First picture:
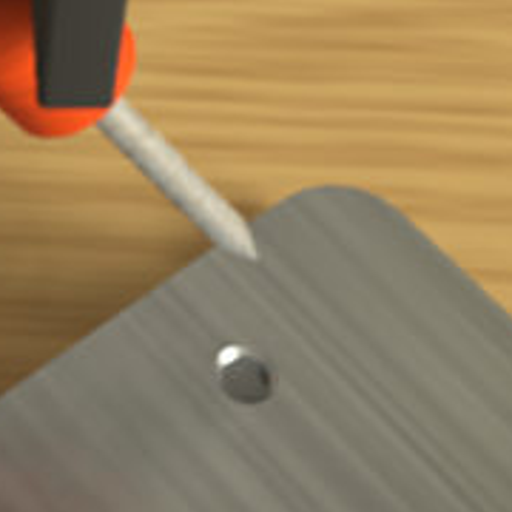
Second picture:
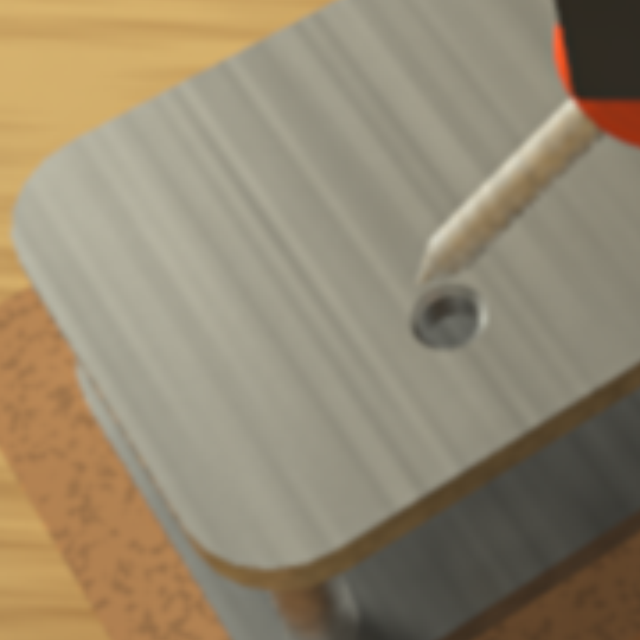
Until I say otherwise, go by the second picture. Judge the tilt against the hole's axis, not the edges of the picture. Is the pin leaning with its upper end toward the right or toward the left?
Its upper end is leaning toward the right.
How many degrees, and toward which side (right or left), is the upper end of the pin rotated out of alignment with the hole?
30.8° to the right
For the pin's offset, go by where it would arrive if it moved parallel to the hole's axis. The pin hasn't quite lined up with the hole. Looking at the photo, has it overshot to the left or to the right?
It has overshot to the left.
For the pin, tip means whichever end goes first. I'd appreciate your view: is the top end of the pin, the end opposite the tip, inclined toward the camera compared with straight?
Yes
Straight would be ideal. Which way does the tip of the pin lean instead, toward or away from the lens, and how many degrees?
Away from the lens, 13.8°
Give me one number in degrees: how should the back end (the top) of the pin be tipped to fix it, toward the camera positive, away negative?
-13.8°
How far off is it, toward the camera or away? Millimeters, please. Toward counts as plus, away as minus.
+4.2 mm
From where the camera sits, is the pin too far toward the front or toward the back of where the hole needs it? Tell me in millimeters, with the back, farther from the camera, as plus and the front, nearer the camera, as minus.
-4.2 mm
